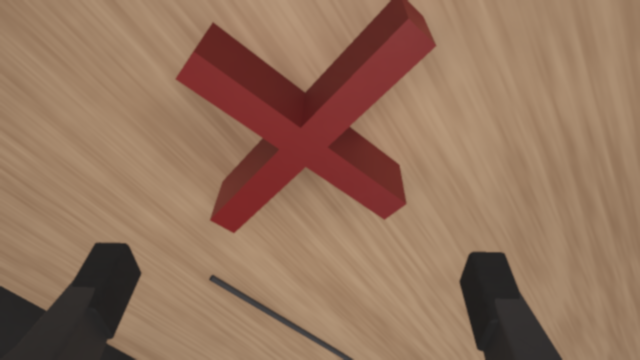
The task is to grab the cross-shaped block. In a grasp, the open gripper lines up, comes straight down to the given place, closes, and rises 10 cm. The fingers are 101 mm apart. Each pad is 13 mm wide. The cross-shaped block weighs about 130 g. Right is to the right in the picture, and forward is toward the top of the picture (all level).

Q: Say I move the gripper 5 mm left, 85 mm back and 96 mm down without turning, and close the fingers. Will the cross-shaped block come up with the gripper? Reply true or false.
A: false

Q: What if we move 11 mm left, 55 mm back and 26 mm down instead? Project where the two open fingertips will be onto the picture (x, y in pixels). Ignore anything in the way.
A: [169, 290] and [396, 296]

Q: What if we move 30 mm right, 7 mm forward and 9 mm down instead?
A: [235, 225] and [560, 232]

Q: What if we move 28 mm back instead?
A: [158, 308] and [445, 317]

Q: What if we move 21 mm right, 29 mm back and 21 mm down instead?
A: [230, 264] and [489, 270]

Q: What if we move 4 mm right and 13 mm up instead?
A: [134, 295] and [490, 305]

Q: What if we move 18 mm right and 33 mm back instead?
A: [210, 319] and [492, 327]

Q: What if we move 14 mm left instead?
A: [91, 257] and [417, 265]

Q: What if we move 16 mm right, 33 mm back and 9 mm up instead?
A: [199, 342] and [494, 351]
